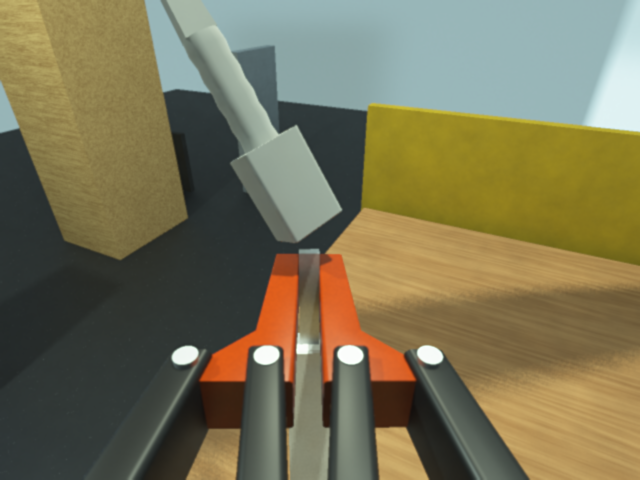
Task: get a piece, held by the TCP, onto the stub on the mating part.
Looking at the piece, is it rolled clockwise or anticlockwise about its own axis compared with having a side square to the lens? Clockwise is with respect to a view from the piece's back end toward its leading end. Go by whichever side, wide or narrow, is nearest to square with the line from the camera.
anticlockwise
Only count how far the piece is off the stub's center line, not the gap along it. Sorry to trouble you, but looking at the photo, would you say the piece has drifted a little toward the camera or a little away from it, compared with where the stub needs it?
away
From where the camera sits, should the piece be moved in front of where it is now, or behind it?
in front
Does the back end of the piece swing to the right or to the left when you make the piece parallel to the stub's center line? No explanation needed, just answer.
right
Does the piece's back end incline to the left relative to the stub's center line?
yes
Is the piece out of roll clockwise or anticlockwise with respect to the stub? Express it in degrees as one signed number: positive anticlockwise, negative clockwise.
27.5
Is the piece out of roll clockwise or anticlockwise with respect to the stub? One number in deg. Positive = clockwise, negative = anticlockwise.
-27.5
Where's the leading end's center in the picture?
(309, 226)
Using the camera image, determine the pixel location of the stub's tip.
(309, 251)
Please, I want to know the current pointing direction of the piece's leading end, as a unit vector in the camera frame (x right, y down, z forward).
[0.47, 0.83, 0.28]
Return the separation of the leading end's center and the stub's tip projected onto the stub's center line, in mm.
6.0 mm
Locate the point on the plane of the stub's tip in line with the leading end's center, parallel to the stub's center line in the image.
(309, 247)
